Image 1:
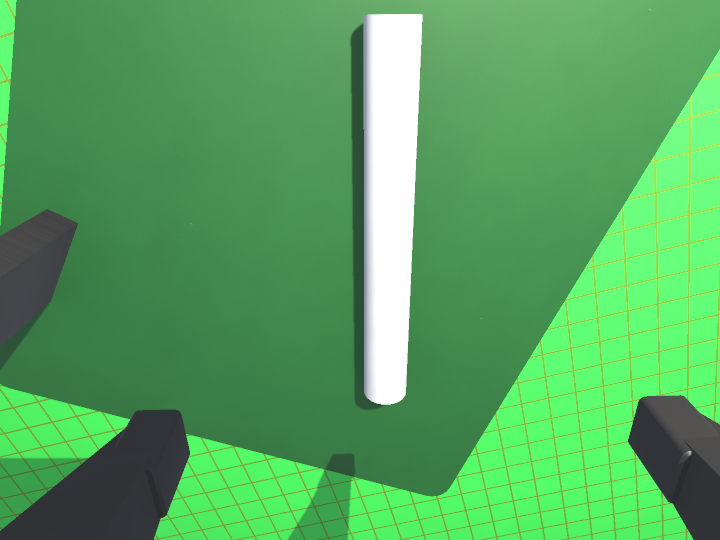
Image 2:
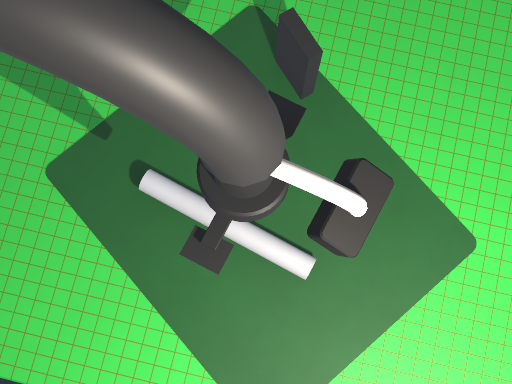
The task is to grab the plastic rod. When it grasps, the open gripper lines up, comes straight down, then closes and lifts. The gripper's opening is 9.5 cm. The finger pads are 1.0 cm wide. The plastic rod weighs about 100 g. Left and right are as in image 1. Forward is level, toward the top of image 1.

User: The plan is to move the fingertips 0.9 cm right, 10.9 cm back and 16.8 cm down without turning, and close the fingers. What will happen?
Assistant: It's held firmly, and lifts cleanly.
